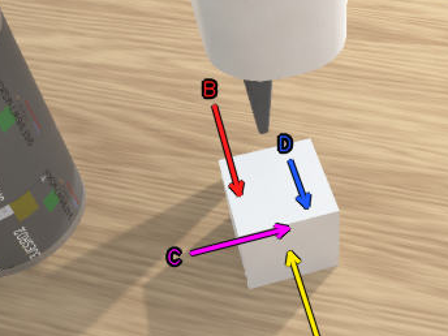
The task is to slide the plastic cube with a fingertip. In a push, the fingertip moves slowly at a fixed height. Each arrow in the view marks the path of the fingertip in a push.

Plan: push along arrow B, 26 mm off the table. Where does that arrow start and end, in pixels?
From (214, 106) to (239, 194)

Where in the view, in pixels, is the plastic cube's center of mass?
(279, 213)

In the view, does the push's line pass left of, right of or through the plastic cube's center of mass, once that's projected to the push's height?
Left of it

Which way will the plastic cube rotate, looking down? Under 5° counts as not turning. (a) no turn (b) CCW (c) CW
b
